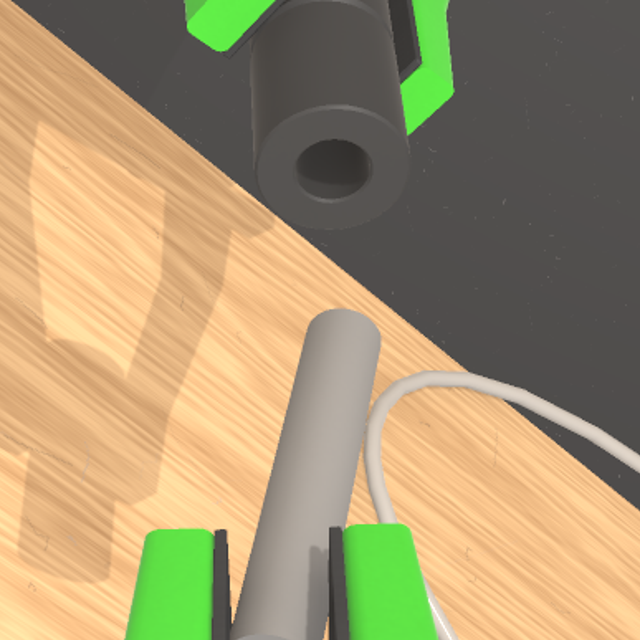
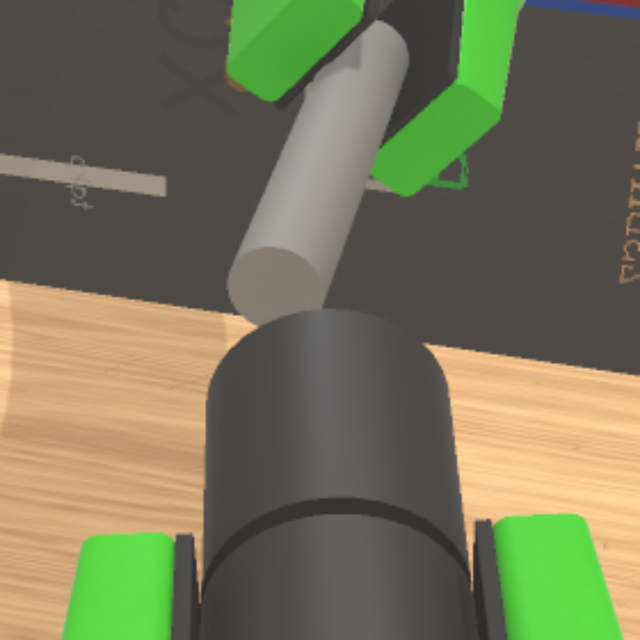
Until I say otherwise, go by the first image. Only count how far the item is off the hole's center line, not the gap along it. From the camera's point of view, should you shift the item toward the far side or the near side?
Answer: The near side
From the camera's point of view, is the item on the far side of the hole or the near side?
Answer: The far side
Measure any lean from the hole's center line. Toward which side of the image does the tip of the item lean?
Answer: Right
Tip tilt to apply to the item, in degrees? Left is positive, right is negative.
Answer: +11.3°
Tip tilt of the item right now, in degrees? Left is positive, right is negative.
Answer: -11.3°
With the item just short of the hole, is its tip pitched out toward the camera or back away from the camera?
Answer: Back away from the camera
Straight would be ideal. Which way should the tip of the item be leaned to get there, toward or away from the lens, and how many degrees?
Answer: Toward the lens, 6.1°
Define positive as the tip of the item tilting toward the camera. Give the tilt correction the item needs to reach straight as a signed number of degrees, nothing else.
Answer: 6.1
